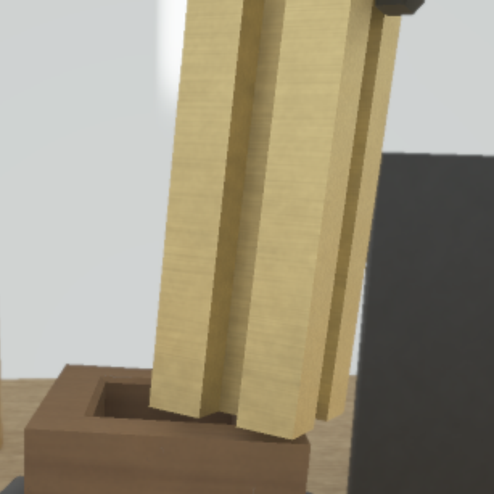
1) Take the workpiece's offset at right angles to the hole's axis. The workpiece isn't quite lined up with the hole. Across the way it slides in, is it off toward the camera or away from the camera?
toward

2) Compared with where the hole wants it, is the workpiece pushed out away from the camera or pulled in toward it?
Pulled in

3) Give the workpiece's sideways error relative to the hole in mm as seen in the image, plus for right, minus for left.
+11 mm

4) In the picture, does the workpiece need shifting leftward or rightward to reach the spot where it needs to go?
It needs shifting leftward.

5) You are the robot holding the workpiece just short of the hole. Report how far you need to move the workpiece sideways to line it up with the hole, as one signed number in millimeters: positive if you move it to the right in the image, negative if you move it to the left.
-11 mm

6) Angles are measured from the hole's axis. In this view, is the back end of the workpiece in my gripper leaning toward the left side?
No

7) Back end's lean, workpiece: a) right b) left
a

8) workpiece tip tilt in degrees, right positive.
-2

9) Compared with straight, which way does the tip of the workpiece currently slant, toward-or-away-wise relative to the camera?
Toward the camera

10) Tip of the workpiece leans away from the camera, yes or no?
No
